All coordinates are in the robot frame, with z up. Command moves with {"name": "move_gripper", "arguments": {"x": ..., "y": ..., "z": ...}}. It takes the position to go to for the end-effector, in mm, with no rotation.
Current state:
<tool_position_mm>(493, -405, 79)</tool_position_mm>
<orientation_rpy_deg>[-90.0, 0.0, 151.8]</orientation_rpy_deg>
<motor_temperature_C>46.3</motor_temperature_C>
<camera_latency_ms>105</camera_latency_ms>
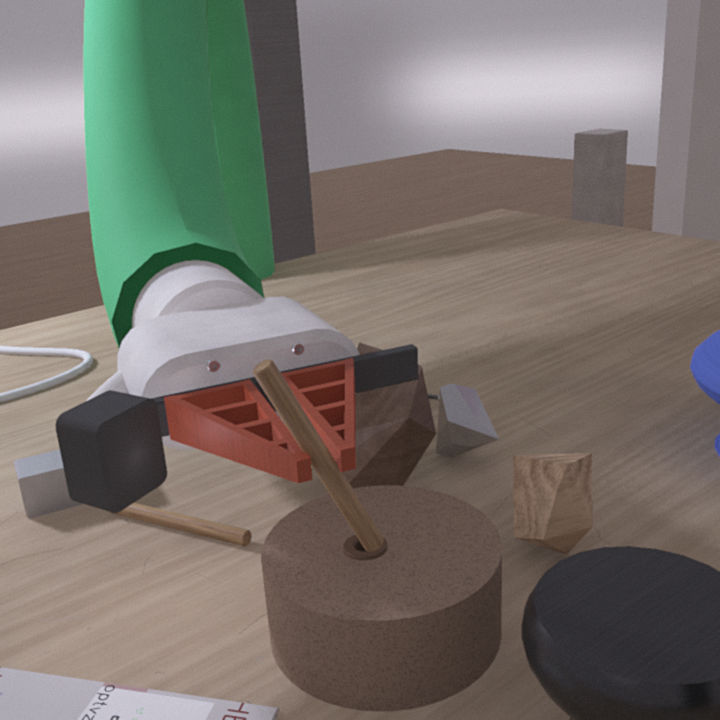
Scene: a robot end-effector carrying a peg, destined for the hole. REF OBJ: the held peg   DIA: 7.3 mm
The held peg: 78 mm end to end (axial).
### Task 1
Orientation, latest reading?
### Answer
[-90.0, 0.0, 151.8]
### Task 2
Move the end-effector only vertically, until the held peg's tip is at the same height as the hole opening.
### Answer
{"name": "move_gripper", "arguments": {"x": 493, "y": -405, "z": 74}}
